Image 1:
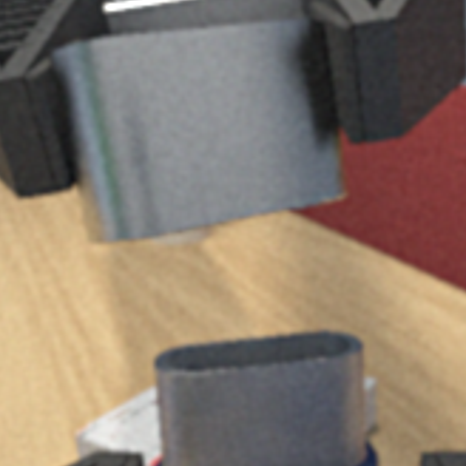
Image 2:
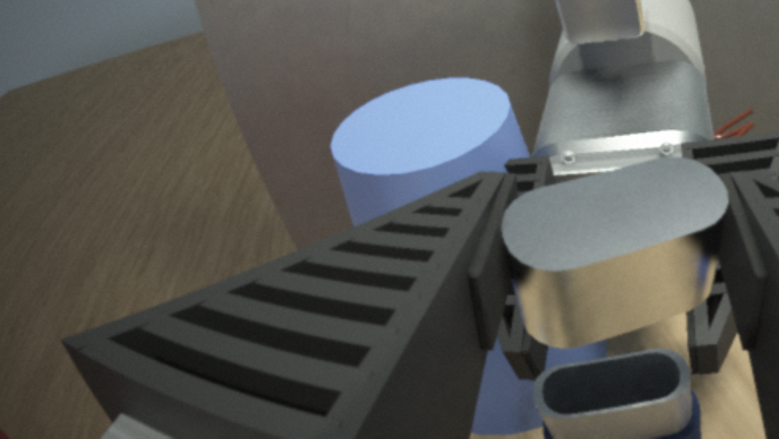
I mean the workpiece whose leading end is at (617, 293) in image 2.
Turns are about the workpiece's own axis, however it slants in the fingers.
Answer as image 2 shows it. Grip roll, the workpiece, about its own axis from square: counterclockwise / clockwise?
counterclockwise
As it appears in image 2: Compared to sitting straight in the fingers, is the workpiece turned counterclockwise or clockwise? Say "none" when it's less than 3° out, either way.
counterclockwise
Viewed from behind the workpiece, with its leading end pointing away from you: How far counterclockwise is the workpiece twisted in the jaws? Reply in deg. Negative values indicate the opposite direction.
21
